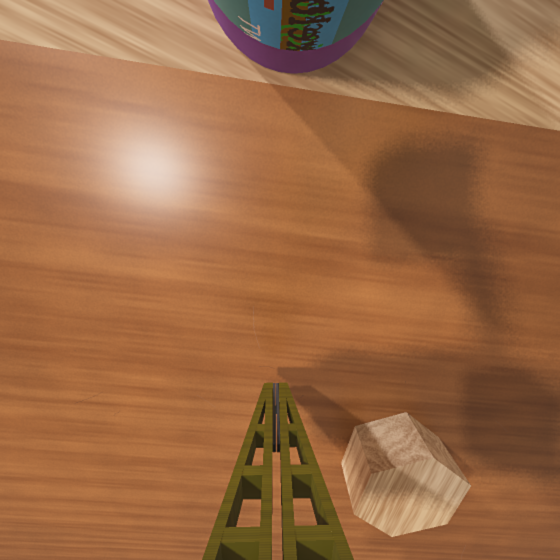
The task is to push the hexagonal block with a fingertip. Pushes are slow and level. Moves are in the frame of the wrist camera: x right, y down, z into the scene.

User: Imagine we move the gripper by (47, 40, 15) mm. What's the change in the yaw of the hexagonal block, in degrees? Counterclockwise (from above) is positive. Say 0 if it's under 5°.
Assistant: 0

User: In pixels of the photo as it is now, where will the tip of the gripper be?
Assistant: (370, 455)

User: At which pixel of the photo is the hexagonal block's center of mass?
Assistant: (399, 473)
